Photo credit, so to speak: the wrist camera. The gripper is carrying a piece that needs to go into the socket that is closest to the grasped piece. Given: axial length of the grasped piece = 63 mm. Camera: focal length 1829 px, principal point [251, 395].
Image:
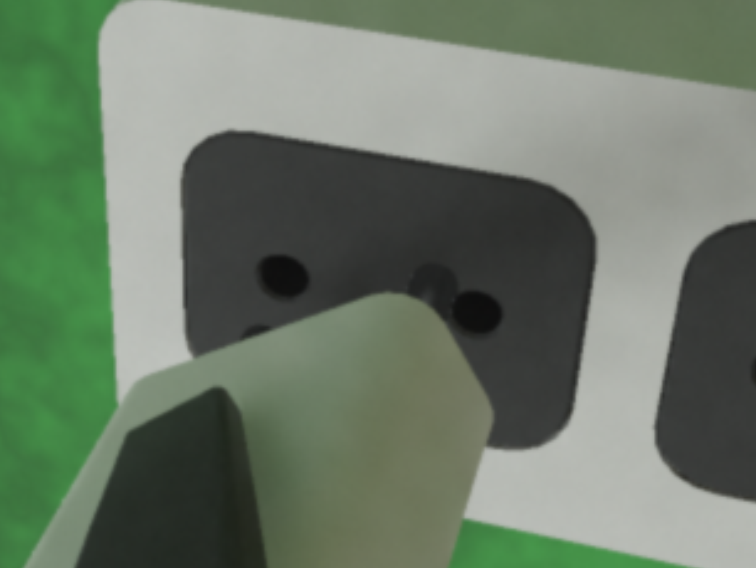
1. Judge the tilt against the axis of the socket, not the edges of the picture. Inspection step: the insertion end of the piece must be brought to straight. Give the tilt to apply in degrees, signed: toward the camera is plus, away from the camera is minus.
3°
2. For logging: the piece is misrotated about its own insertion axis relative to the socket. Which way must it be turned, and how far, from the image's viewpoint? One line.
clockwise 32 degrees
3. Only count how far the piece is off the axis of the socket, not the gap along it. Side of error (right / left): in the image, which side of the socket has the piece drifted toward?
Left
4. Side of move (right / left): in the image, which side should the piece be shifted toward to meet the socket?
Right
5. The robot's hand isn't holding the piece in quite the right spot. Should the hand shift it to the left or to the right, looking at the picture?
It should shift it to the right.
